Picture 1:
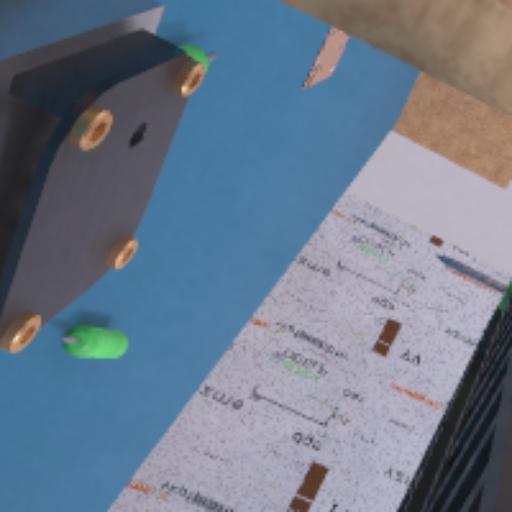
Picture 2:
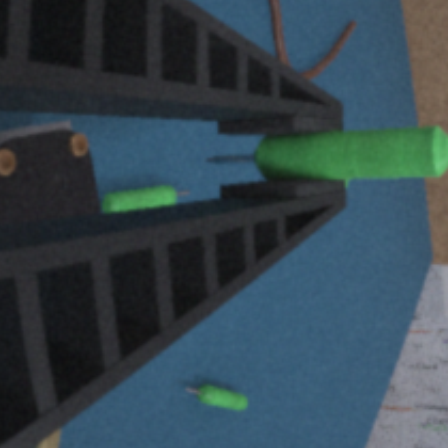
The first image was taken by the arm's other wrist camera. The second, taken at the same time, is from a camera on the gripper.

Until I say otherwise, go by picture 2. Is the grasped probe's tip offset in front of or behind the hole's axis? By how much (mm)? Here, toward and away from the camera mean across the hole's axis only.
1.3 mm in front
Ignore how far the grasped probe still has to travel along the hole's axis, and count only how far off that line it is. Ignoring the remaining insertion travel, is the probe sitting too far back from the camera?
No.
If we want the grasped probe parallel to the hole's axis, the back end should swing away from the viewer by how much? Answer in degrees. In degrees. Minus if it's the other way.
+1
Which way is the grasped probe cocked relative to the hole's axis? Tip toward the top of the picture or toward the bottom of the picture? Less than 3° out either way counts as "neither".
neither
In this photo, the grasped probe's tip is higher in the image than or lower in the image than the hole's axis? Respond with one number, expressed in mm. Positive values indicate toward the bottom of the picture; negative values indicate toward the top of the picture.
-4.8
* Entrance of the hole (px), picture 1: [139, 136]
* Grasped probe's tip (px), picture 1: [435, 255]
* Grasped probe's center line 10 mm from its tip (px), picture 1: [485, 280]
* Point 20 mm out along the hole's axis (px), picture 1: [249, 190]
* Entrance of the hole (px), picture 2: [59, 182]
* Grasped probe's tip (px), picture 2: [205, 160]
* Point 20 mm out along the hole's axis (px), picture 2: [106, 182]
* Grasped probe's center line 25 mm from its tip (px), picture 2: [307, 156]
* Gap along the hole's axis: 53.4 mm
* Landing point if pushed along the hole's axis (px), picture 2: [55, 165]
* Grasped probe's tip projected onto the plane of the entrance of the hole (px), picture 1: [146, 112]
